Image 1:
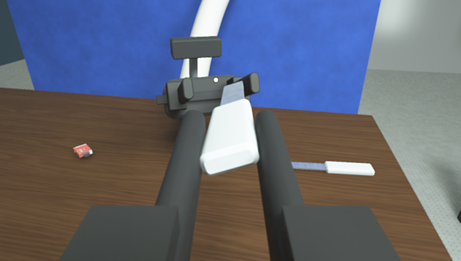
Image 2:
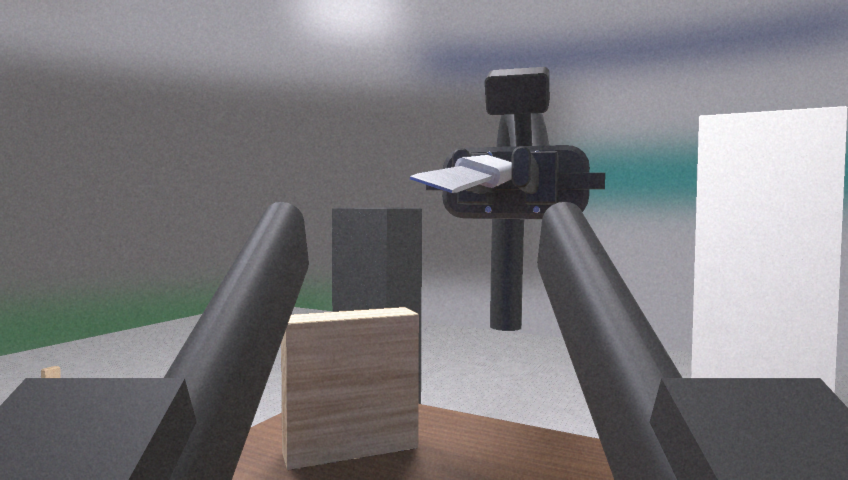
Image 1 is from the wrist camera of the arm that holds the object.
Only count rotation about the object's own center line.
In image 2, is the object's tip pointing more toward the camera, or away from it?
Toward
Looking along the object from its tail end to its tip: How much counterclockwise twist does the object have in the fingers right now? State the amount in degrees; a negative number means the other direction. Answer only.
18
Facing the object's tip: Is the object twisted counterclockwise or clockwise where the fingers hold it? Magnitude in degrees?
Clockwise, 18 degrees
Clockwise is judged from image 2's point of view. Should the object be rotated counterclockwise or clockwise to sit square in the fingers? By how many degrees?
Counterclockwise, 18 degrees
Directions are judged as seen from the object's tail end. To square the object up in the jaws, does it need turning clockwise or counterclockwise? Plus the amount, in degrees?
Clockwise, 18 degrees
